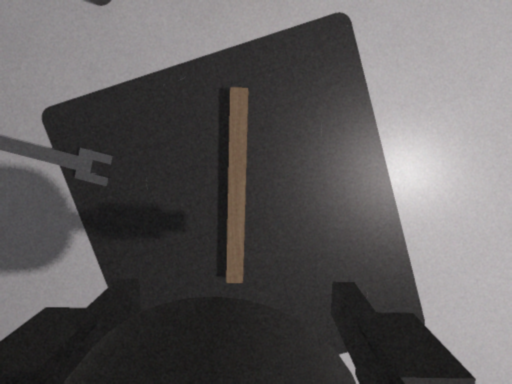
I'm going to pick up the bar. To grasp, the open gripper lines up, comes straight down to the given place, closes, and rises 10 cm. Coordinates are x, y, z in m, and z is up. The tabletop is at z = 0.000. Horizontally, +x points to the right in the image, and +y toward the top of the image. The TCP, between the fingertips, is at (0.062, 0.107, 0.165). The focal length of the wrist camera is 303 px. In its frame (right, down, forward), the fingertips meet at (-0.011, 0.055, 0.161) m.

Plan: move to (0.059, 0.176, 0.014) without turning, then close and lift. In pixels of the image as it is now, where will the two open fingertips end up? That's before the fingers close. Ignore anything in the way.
(191, 156) and (293, 157)

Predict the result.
It's held firmly, and lifts cleanly.

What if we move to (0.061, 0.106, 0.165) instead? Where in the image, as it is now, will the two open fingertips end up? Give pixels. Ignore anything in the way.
(139, 294) and (329, 297)

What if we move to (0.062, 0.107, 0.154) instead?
(148, 284) and (326, 287)
